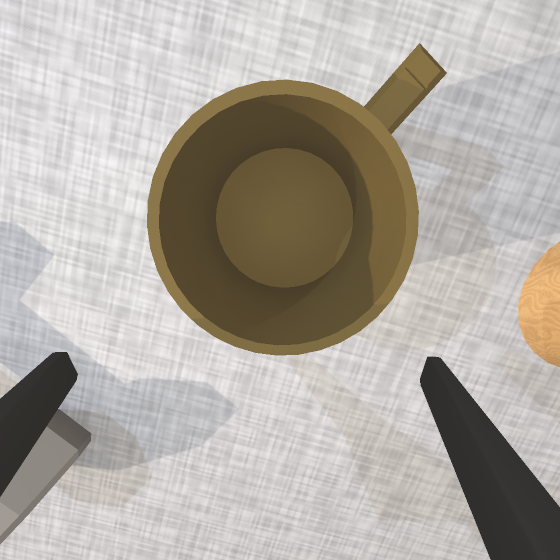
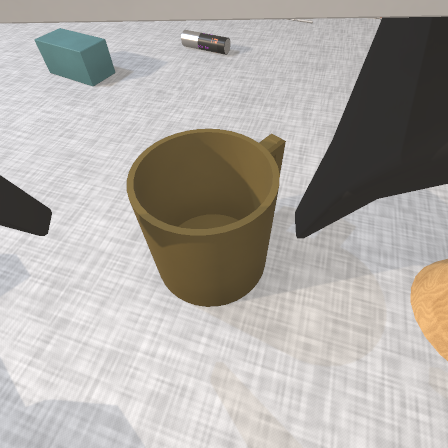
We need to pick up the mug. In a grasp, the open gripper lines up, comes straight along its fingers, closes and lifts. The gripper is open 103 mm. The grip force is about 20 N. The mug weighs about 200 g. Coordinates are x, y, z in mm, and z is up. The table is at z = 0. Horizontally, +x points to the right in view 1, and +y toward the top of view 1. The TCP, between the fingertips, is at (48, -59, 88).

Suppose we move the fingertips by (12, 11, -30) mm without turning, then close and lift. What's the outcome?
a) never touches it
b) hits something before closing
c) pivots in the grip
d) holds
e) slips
e

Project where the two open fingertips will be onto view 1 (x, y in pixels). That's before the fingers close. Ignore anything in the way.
(152, 300) and (426, 303)

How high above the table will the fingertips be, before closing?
58 mm

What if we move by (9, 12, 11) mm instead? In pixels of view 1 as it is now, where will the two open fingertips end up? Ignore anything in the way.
(72, 341) and (484, 346)

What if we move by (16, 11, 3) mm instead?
(115, 333) and (489, 337)
